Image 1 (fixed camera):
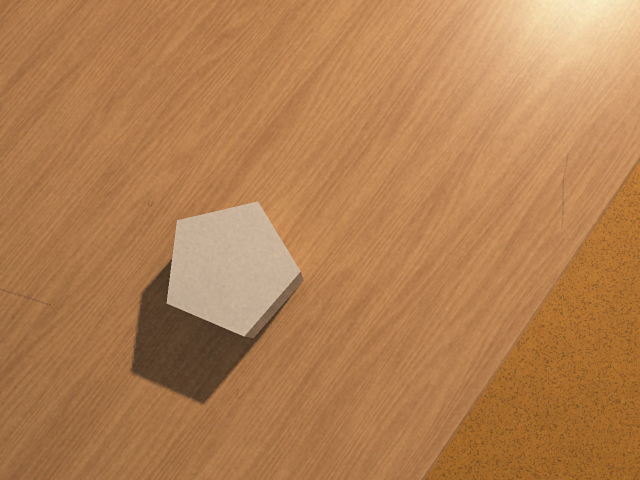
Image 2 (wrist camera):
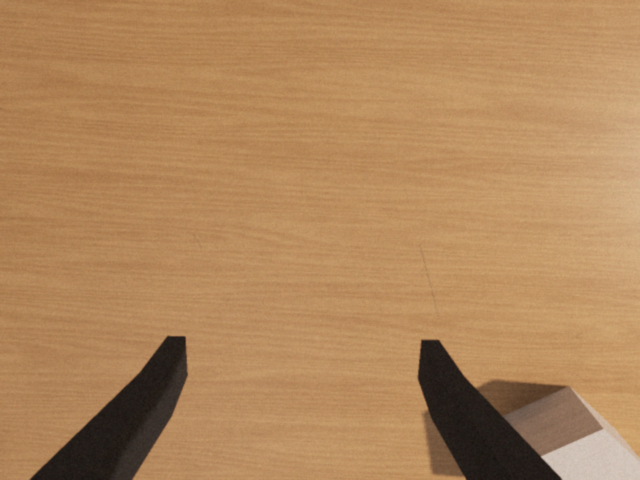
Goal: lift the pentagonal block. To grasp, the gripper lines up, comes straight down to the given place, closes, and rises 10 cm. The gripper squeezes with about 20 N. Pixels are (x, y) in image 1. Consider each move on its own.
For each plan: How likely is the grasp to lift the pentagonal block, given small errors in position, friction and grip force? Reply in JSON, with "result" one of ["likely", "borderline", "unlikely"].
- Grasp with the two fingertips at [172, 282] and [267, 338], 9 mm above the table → {"result": "likely"}
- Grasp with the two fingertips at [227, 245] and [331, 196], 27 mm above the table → {"result": "unlikely"}
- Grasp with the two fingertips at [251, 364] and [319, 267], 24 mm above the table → {"result": "unlikely"}
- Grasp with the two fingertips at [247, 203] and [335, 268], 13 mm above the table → {"result": "unlikely"}
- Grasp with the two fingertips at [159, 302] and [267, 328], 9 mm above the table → {"result": "borderline"}
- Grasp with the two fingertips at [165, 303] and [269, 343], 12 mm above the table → {"result": "likely"}
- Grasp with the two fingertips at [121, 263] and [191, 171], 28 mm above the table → {"result": "unlikely"}
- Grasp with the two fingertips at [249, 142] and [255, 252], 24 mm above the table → {"result": "unlikely"}
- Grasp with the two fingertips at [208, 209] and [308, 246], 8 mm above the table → {"result": "unlikely"}
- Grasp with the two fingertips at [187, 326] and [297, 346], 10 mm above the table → {"result": "unlikely"}
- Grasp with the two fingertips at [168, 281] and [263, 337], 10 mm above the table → {"result": "likely"}
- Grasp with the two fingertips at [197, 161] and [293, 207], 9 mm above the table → {"result": "unlikely"}
